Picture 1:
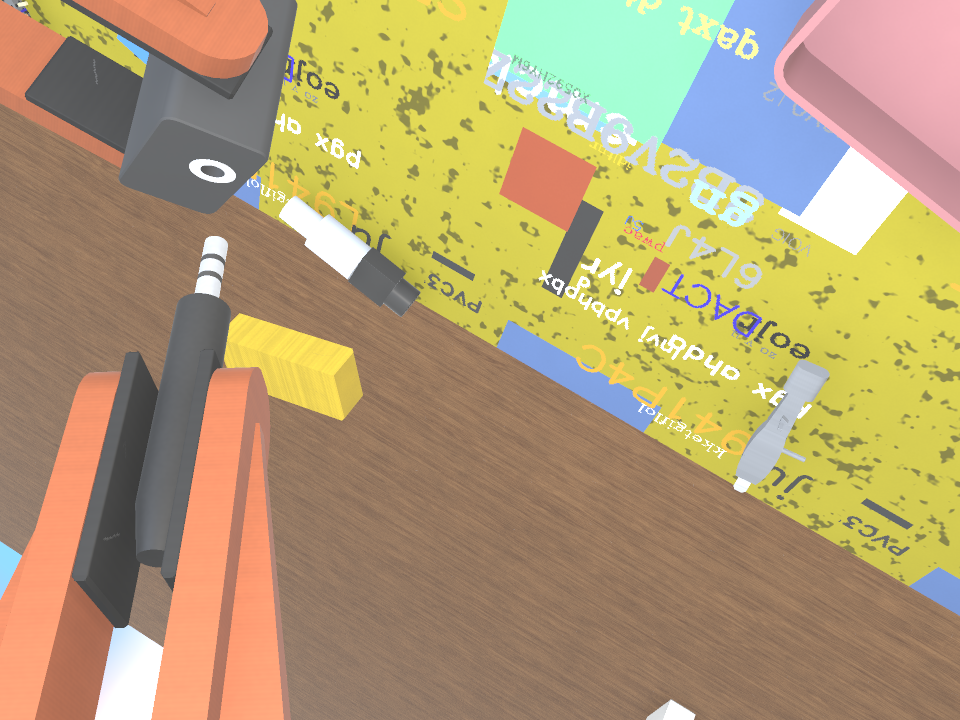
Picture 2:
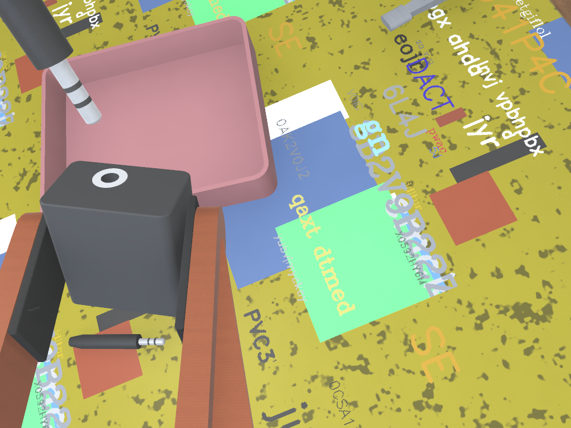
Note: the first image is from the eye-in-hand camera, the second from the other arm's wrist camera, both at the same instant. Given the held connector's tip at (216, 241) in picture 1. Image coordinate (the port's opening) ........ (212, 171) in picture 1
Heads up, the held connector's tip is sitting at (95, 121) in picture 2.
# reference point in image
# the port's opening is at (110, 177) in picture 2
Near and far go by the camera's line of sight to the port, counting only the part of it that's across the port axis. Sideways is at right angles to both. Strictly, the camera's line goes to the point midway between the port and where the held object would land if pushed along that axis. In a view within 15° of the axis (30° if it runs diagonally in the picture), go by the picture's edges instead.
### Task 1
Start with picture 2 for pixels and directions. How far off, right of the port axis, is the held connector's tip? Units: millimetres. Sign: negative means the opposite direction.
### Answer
-0.4
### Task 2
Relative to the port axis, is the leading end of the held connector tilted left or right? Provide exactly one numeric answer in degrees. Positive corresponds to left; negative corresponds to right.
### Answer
-20
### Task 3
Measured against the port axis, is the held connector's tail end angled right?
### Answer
no
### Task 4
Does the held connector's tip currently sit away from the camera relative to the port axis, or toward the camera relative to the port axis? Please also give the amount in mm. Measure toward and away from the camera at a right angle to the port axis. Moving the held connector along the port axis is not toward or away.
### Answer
away, 3.0 mm
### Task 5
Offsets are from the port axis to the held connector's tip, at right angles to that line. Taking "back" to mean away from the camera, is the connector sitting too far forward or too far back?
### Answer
too far back
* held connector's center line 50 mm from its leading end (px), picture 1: (162, 536)
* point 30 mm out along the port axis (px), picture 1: (175, 348)
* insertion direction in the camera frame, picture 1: [0.10, -0.95, 0.31]
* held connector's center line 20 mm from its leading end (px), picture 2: (35, 29)
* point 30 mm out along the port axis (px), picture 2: (79, 38)
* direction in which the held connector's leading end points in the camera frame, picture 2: [0.34, 0.73, 0.60]
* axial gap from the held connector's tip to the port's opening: 12.1 mm
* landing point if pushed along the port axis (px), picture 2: (106, 171)
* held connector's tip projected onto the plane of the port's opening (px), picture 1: (230, 172)
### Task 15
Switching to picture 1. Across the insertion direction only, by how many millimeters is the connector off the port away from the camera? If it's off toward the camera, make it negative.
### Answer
-1.1 mm
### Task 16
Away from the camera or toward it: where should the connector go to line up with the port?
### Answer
Away from it
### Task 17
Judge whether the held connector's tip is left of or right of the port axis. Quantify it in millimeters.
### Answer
right, 2.8 mm
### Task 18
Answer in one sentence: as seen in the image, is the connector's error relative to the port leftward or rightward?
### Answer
Its error is rightward.
